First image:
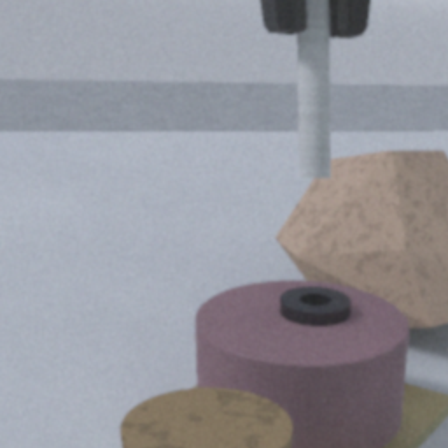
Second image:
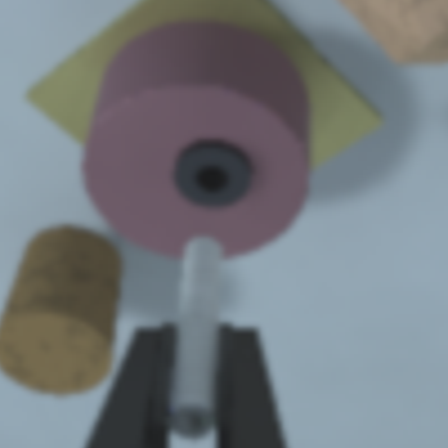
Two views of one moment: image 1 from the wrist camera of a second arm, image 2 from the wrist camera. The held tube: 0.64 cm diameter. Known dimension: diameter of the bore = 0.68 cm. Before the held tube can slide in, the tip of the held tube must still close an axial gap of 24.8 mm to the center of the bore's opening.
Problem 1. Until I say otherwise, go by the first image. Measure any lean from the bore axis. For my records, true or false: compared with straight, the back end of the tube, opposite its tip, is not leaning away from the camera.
False
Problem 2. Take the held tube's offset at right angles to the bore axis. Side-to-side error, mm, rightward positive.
-1.0 mm
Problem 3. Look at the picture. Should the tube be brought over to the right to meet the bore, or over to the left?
right
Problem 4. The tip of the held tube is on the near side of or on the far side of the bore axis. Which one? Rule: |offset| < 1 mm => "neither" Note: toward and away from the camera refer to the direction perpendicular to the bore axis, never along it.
far side
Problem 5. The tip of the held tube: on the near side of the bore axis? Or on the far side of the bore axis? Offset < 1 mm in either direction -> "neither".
far side
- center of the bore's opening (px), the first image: (315,299)
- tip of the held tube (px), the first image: (314,177)
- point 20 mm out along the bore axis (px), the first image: (318,206)
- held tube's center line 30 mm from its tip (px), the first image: (313,18)
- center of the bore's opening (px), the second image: (212,179)
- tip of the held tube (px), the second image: (203,253)
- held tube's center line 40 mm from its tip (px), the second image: (194,385)
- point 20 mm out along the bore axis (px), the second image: (204,249)
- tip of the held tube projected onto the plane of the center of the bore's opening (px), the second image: (213,164)
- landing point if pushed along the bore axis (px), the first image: (311,292)
